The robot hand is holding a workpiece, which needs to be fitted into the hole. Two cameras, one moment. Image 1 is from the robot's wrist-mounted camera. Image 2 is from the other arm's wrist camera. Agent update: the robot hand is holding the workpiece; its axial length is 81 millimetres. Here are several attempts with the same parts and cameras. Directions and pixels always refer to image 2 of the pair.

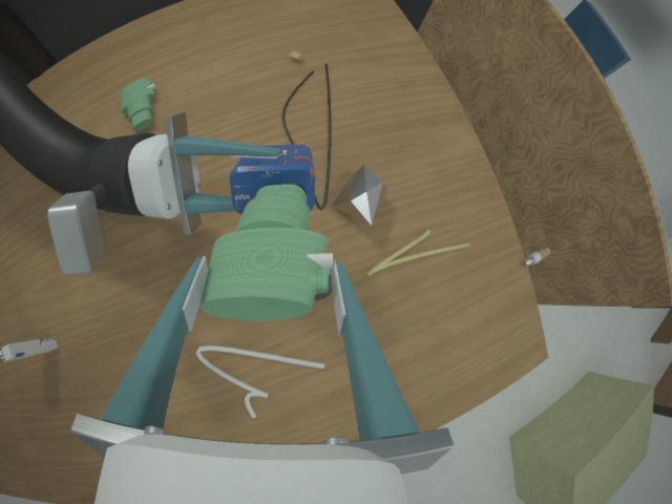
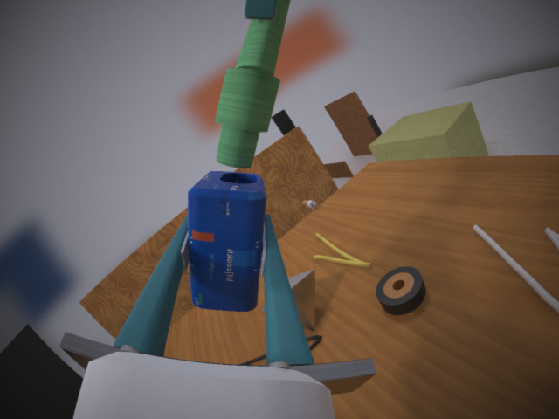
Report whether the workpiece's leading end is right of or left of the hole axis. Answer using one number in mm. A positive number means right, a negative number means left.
-3
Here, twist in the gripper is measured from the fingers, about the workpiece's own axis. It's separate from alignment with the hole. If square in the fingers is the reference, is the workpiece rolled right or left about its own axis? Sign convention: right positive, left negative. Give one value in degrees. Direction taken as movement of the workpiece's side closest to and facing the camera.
9
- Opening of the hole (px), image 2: (239, 177)
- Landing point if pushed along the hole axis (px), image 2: (232, 177)
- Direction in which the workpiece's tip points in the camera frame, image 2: [-0.24, 0.90, 0.35]

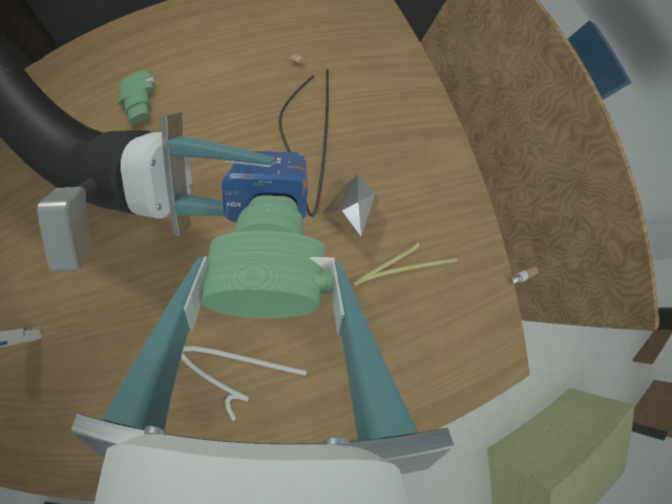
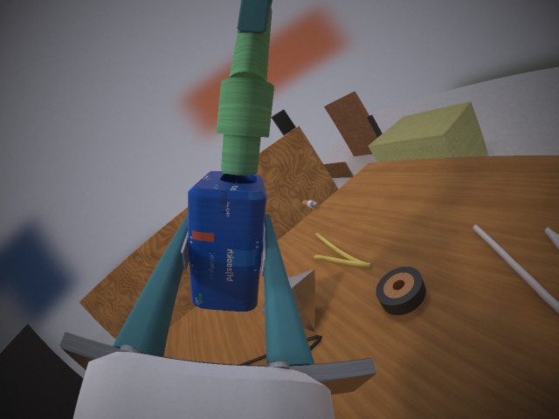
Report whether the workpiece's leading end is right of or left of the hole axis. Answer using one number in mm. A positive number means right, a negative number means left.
0
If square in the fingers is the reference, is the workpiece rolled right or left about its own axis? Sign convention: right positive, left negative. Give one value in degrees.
0
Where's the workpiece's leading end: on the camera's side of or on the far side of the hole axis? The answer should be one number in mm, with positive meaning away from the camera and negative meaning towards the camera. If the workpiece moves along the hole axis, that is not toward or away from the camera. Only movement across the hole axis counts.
0
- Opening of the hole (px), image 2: (239, 177)
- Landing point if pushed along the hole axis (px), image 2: (239, 177)
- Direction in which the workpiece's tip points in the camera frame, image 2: [-0.10, 0.95, 0.28]

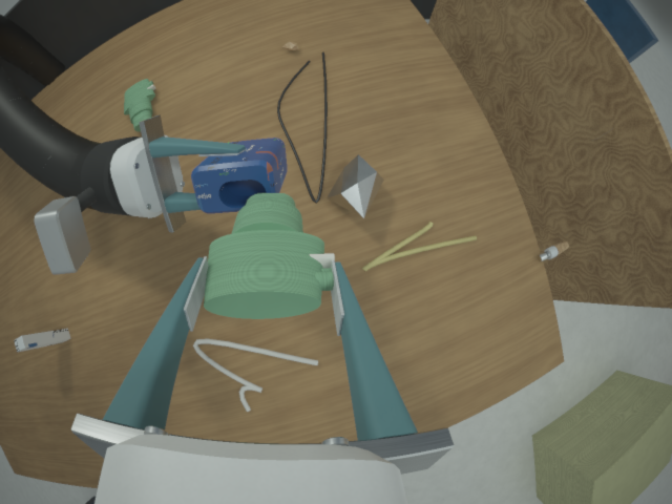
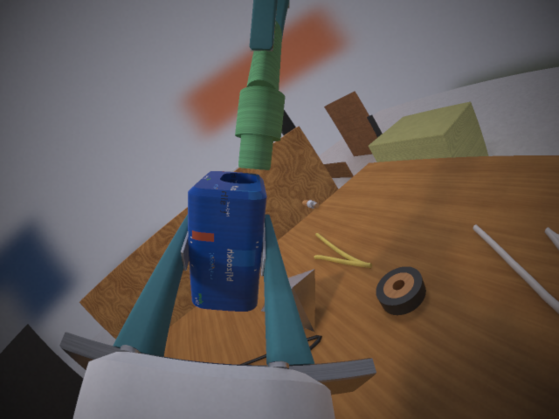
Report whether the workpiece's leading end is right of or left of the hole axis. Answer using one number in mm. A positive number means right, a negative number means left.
8
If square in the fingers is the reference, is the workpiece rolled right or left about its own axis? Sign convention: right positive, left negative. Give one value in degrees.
3
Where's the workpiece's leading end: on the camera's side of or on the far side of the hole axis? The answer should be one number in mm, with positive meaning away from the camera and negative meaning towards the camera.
17
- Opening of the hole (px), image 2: (239, 177)
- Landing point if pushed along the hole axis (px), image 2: (254, 173)
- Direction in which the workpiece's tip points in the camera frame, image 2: [-0.10, 0.98, 0.17]
